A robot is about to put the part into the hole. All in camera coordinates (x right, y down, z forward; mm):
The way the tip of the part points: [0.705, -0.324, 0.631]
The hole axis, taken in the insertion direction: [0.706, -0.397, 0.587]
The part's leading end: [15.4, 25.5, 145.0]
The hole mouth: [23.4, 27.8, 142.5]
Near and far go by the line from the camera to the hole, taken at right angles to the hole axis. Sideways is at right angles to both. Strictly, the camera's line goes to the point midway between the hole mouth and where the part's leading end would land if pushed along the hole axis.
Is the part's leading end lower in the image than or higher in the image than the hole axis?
higher

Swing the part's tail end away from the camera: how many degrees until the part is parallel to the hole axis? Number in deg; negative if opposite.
4

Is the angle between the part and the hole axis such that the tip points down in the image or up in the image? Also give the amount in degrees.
3° down

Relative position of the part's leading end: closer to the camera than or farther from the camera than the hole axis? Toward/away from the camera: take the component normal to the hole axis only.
farther
